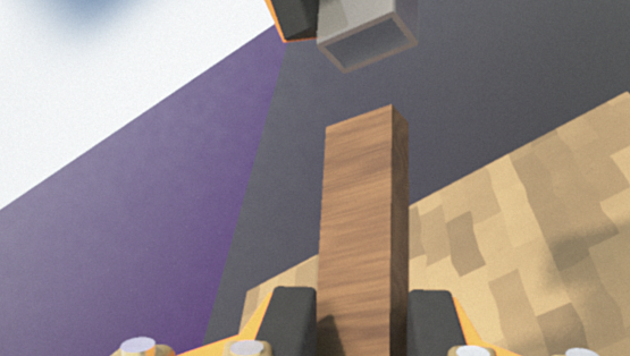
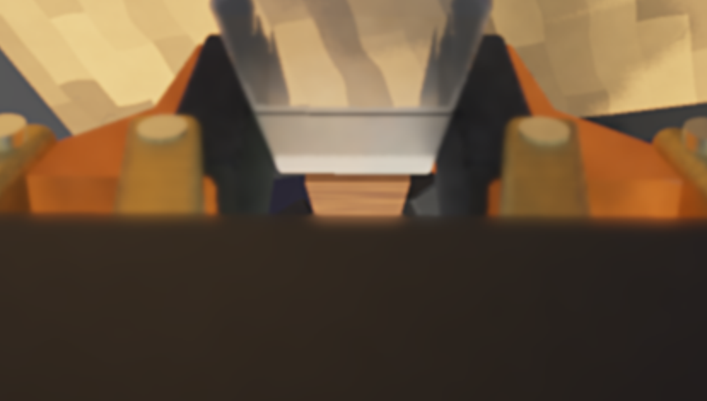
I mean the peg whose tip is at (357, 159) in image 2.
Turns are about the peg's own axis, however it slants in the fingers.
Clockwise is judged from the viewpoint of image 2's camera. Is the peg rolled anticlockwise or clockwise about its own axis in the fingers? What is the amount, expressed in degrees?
Clockwise, 32 degrees

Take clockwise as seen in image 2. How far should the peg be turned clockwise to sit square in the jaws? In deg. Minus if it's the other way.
-32

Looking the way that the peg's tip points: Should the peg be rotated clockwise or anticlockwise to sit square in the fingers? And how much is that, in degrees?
Clockwise, 32 degrees

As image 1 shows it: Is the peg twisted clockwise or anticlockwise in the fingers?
Anticlockwise
